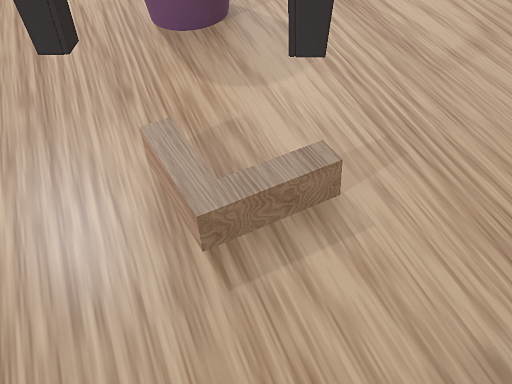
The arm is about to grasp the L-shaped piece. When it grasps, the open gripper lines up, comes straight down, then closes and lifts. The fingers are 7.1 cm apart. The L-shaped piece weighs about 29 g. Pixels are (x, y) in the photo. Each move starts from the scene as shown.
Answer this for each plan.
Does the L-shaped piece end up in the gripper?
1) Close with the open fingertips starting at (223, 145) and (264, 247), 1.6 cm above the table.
Yes
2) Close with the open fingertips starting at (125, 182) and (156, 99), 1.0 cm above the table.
No
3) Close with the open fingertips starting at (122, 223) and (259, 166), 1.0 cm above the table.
Yes
